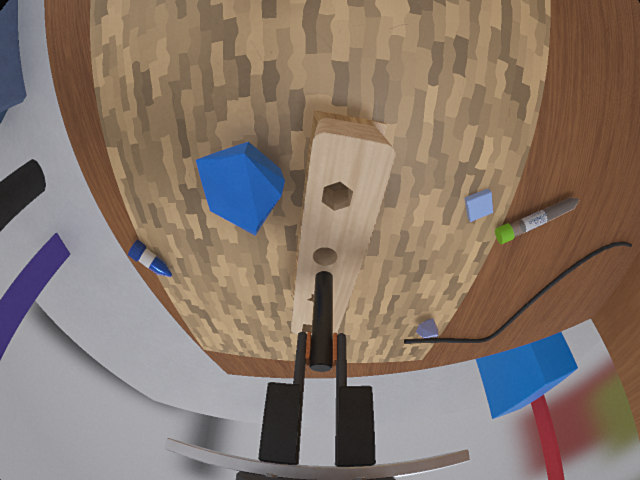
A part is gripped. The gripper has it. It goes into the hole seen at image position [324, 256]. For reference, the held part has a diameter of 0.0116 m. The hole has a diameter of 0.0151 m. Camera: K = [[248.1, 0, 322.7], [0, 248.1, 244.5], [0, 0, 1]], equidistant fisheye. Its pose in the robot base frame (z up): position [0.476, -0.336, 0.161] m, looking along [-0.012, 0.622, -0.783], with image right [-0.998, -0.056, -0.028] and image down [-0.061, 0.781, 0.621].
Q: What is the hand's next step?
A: Tilt the part's rear end 2° closer to the camera, pivoting on its tip. Shift the part 15 mm closer to the camera. Then push it straight in.
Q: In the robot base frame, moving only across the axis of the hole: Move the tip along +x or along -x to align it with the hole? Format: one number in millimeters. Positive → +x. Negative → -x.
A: 0
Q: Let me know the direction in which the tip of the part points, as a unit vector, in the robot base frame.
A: [0.00, -0.04, -1.00]
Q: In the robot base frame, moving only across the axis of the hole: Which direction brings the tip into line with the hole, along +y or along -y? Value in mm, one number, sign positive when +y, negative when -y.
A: -15
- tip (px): (324, 276)
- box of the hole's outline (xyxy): [312, 247, 337, 265]
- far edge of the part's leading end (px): (324, 281)
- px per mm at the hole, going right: 1.6
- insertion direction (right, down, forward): [0.03, -0.62, 0.78]
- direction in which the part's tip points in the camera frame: [0.03, -0.65, 0.76]
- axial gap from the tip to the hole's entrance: 2 mm
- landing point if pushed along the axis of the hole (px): (324, 274)
